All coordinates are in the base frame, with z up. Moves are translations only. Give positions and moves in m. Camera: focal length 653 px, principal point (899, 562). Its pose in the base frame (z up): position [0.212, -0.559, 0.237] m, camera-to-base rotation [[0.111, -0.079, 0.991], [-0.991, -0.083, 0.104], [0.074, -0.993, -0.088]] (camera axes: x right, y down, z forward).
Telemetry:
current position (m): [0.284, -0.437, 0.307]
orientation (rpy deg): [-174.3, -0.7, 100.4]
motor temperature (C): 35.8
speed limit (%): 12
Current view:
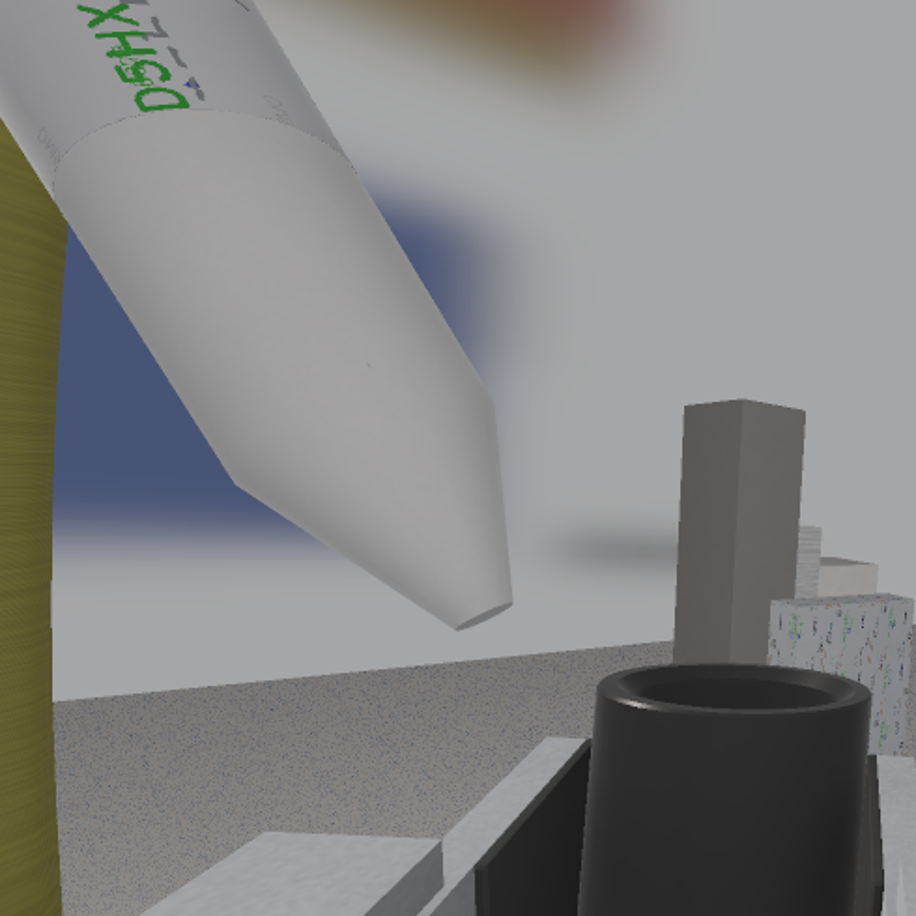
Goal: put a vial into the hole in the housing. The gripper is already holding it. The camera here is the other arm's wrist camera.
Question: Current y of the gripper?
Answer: -0.437 m
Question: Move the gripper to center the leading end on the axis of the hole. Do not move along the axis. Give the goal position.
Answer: [0.298, -0.467, 0.306]
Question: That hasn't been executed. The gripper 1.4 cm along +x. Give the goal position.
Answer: [0.298, -0.437, 0.307]
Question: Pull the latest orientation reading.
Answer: [-174.3, -0.7, 100.4]
